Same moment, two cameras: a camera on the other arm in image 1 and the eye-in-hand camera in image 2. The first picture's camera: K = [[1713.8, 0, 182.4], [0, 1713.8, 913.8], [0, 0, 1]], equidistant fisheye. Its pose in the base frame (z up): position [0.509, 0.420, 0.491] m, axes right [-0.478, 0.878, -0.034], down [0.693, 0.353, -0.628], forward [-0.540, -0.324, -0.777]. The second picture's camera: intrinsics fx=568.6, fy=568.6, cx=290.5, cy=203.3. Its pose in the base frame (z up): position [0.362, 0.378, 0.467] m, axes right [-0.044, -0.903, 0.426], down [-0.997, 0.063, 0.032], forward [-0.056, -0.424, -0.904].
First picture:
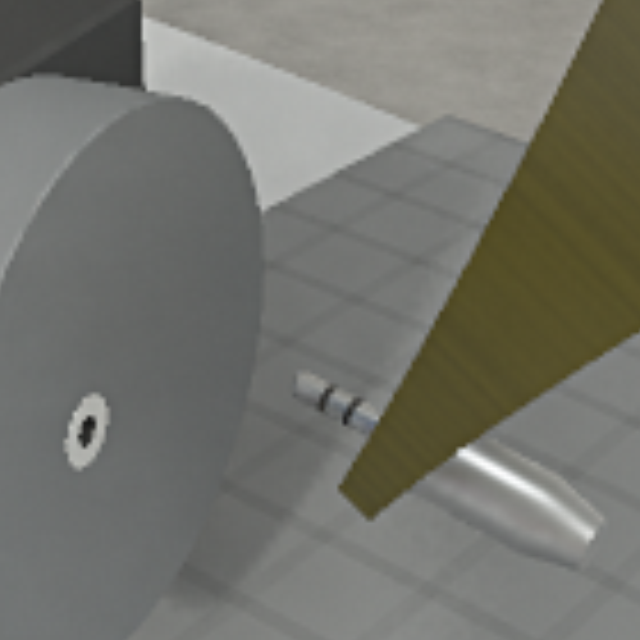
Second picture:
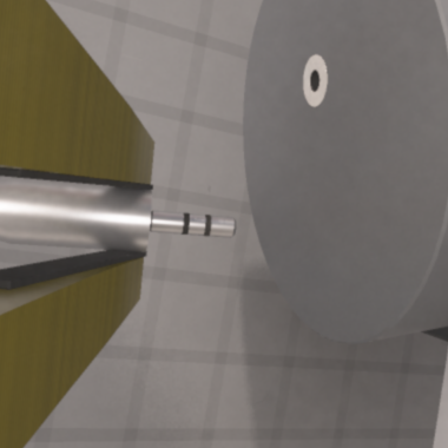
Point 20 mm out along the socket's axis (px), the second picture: [199, 77]
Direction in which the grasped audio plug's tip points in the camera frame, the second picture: [0.95, 0.09, 0.29]
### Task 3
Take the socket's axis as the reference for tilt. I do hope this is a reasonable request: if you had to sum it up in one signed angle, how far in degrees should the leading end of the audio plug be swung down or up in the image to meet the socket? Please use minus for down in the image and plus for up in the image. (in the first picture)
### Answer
-11.9°
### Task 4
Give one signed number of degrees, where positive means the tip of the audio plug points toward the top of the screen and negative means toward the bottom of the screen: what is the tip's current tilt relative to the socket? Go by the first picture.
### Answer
11.9
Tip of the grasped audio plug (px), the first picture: [297, 382]
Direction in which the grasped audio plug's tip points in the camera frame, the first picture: [-0.79, -0.54, 0.28]
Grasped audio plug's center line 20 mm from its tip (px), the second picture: [109, 217]
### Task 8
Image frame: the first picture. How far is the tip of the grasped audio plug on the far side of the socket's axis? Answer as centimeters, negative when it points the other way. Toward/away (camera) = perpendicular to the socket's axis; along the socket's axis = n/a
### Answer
2.1
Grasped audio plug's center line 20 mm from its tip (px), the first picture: [439, 459]
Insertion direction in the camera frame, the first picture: [-0.88, -0.35, 0.32]
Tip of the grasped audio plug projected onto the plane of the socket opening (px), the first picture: [190, 354]
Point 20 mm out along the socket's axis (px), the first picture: [248, 477]
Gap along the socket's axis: 1.4 cm
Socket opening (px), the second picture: [314, 81]
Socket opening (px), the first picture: [87, 431]
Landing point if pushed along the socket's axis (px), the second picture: [310, 221]
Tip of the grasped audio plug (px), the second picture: [234, 227]
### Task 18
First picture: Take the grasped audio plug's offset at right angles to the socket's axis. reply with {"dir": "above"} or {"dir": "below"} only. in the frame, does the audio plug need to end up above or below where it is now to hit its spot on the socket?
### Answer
{"dir": "below"}
